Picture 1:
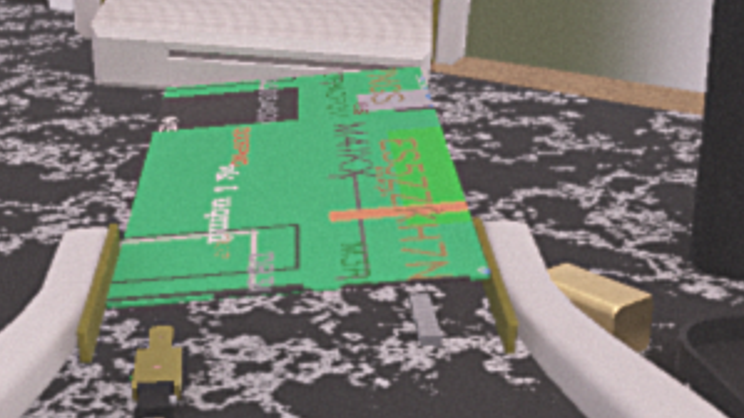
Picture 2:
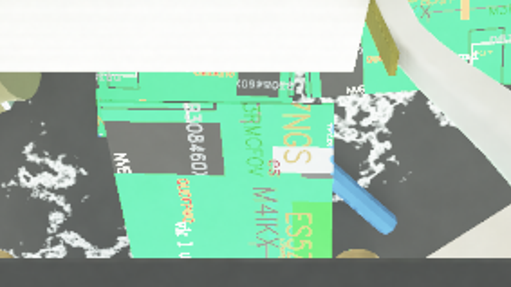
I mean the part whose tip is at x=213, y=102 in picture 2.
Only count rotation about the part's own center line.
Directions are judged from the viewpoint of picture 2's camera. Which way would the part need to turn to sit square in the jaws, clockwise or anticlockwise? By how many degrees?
4 deg anticlockwise

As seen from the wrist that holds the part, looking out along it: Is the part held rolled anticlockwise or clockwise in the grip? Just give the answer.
Anticlockwise

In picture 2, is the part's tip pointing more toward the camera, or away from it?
Toward

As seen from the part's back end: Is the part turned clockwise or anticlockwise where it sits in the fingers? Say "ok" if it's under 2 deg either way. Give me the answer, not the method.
Anticlockwise
